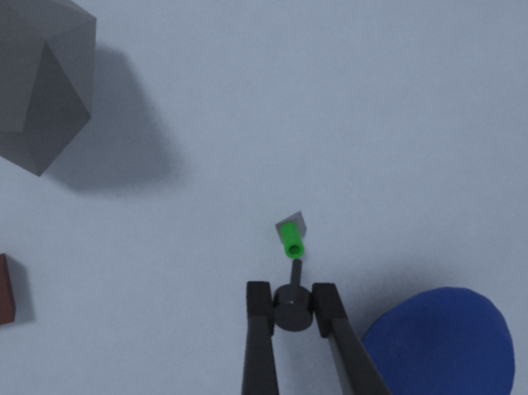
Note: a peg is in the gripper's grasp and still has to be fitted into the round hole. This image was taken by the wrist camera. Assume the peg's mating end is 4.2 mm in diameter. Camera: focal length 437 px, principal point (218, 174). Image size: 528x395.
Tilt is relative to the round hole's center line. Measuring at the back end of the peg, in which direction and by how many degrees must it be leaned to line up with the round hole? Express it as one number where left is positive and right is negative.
-13.4°
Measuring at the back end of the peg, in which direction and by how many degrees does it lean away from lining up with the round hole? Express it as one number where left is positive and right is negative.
+13.4°
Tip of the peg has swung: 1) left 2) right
2
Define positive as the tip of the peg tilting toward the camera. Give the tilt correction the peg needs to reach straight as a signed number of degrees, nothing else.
-3.9
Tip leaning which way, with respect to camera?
Toward the camera.
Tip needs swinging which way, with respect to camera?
Away from the camera.
